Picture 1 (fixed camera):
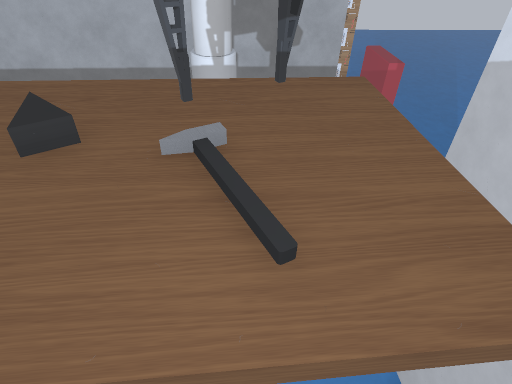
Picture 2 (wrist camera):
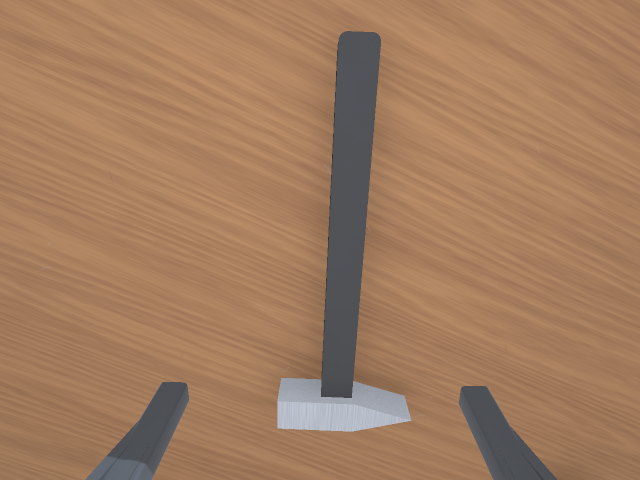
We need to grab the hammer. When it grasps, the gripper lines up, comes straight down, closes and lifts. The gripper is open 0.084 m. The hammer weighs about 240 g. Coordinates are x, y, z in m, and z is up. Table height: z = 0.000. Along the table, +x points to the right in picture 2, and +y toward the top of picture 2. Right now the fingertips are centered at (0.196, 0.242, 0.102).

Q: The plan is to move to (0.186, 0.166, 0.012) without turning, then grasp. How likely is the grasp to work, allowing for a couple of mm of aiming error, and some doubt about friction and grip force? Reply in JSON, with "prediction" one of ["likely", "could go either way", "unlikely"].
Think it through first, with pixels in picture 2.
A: Open fingertips: (238, 388) and (377, 390)
Their height above the table: 0.012 m
Way in: clear.
The fingers overlap it by 0.008 m from their tips.
Width at the pads: 0.044 m
Once gripped, the pads press on it head-on.
Weight: about 240 g
Center of mass: (332, 384), 0.014 m horizontally from the middle of where it's gripped
The pads can hold that.
Answer: {"prediction": "likely"}

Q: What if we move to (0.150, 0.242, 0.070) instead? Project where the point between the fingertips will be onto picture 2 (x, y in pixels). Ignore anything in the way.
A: (206, 333)

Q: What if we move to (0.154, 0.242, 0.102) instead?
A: (190, 390)

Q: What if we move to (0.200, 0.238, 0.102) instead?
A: (334, 404)

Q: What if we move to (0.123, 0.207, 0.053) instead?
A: (166, 377)
